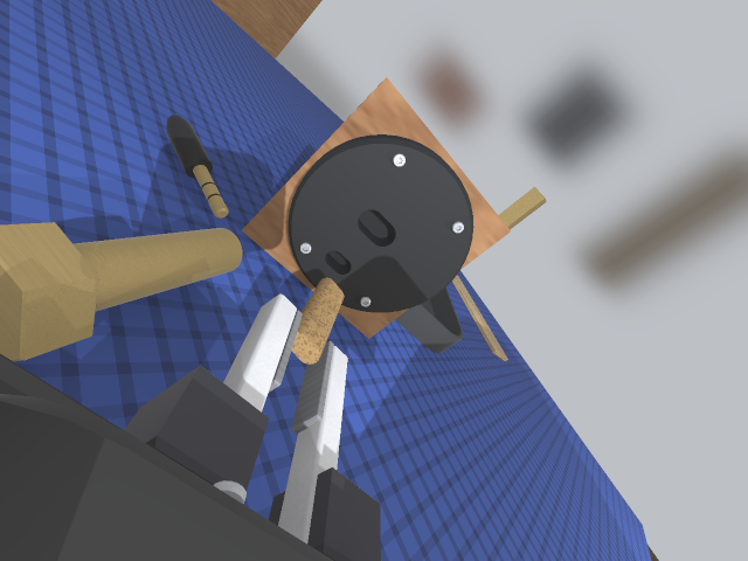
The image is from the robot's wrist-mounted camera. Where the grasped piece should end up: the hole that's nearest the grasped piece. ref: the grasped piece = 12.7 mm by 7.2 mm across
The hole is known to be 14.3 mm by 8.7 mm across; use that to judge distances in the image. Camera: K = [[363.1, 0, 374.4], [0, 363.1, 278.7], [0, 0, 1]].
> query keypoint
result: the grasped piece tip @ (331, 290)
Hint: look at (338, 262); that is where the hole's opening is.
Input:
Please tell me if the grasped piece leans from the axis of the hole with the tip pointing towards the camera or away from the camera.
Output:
Away
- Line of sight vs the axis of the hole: 26°
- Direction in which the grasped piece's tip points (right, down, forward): [0.09, -0.37, 0.92]
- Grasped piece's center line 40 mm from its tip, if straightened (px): (318, 353)
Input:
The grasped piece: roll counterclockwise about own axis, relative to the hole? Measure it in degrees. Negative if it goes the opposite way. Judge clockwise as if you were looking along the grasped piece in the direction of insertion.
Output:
-6
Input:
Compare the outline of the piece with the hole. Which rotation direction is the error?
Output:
Clockwise
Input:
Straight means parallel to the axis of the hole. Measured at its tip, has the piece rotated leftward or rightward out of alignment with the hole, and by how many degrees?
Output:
Rightward, 7°
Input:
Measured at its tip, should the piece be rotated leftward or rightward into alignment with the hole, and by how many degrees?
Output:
Leftward, 7°
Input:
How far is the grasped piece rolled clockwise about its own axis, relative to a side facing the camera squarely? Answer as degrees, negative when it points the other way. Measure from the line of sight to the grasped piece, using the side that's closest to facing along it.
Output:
26
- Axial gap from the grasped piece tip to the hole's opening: 25.5 mm
